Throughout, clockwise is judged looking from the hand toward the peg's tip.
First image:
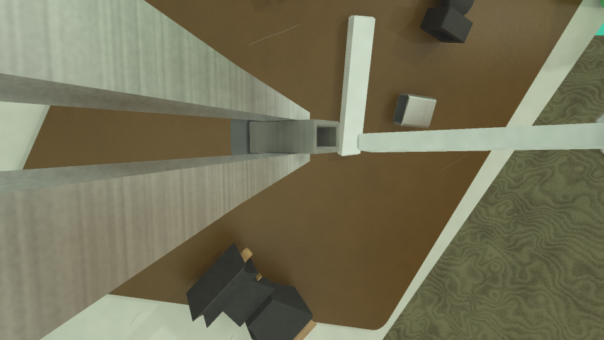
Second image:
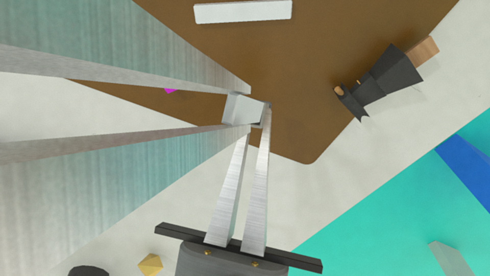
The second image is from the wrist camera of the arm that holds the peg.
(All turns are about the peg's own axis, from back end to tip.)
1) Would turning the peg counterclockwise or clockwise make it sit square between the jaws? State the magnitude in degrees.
counterclockwise, 14°
